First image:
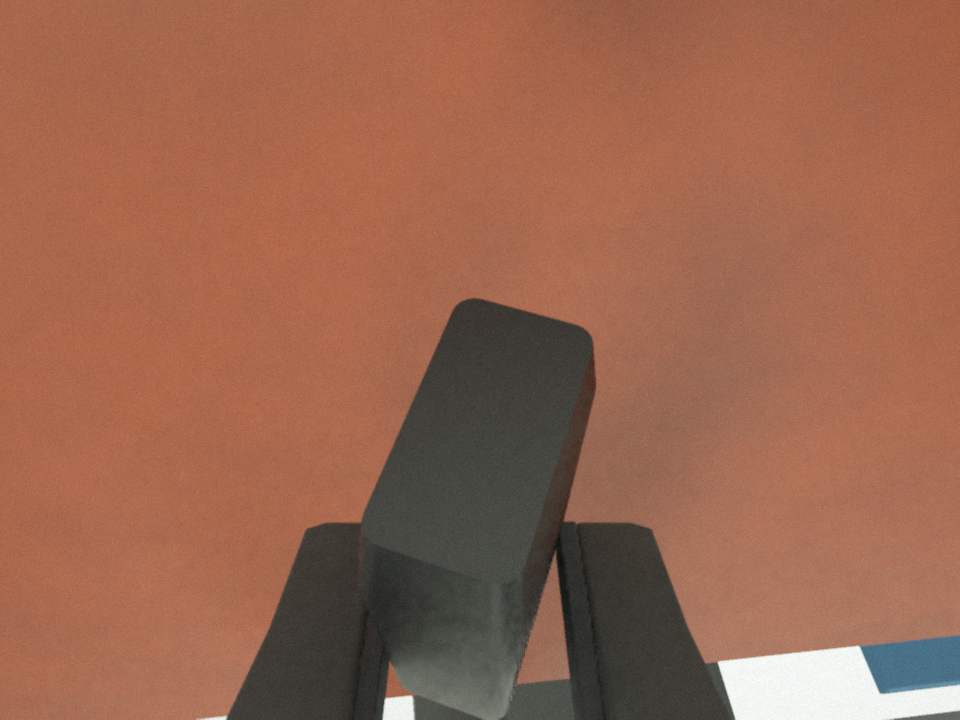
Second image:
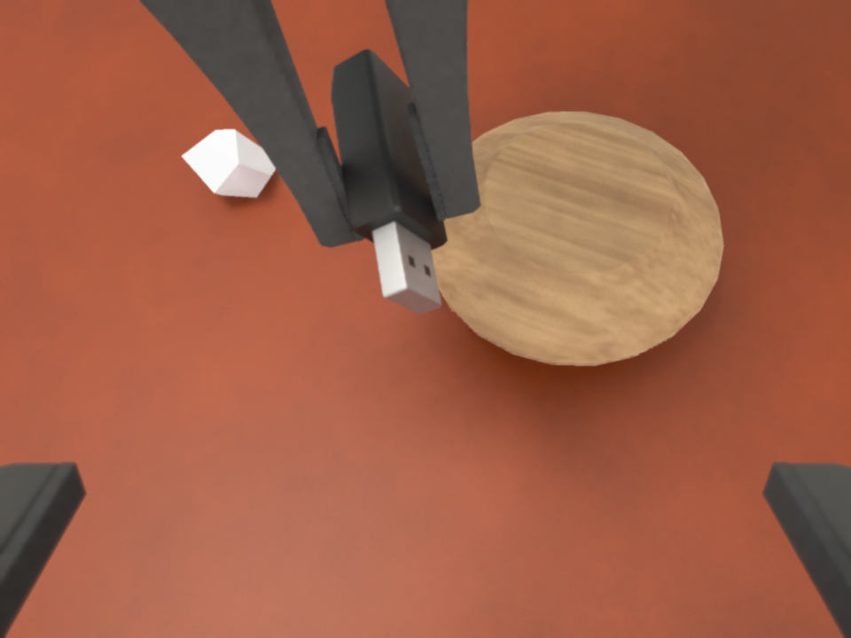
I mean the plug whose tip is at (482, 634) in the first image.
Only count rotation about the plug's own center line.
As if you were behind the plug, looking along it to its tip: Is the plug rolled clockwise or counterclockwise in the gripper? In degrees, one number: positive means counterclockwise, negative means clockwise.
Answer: -19

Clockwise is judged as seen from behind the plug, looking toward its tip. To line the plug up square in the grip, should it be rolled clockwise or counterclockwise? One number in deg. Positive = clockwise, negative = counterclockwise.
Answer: -19
